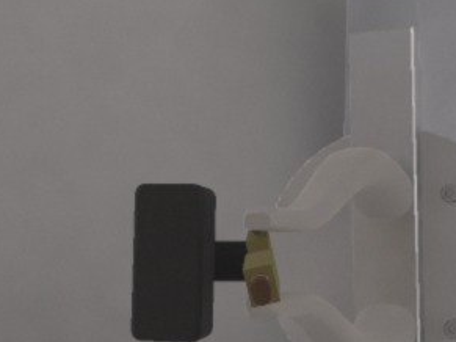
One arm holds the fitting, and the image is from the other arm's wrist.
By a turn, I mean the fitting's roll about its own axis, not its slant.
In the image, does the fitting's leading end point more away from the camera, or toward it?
toward

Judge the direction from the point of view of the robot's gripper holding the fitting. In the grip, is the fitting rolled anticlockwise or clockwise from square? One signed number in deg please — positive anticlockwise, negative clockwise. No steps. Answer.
-12

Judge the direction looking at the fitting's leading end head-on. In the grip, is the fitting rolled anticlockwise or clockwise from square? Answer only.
anticlockwise

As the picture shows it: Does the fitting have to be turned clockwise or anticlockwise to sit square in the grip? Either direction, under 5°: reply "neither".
clockwise
